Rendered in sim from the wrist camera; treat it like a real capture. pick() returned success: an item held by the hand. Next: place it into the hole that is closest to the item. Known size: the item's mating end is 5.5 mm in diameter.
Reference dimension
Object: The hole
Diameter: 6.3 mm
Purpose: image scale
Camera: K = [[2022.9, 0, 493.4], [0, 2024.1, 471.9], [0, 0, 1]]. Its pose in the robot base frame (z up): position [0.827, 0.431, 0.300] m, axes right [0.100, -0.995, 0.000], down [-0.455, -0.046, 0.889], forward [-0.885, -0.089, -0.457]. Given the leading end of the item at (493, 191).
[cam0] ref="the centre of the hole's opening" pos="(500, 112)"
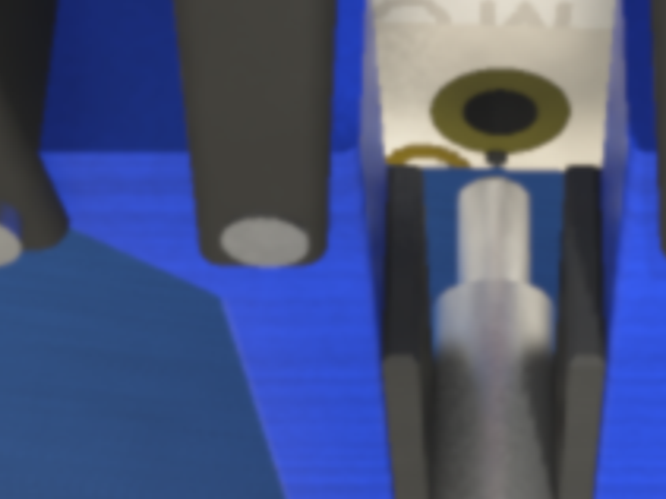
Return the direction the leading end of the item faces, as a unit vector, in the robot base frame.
[0.00, 0.00, -1.00]
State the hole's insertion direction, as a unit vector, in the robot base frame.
[0.00, 0.00, -1.00]
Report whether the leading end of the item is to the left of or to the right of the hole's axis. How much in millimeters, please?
Left, 0.5 mm
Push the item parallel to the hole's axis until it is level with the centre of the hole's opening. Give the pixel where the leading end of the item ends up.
(493, 92)
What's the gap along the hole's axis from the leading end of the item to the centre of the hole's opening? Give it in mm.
9.6 mm
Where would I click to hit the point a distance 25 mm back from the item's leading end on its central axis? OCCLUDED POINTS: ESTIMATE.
(493, 476)
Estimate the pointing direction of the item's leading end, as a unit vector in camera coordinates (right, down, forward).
[0.00, -0.89, 0.46]
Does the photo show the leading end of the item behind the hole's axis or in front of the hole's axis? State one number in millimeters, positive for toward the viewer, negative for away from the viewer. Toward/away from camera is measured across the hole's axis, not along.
+2.6
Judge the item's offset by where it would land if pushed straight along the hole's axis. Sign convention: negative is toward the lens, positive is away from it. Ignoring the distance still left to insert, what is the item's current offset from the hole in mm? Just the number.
-2.6
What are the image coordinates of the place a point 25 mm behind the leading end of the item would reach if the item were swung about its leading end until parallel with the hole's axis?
(493, 476)
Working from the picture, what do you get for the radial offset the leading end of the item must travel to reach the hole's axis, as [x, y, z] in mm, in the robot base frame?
[-2.5, -0.8, 0.0]
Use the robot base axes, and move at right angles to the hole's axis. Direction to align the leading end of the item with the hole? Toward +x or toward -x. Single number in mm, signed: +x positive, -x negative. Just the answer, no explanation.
-2.5
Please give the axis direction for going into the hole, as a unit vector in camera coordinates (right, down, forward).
[0.00, -0.89, 0.46]
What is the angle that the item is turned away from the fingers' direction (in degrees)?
90 deg
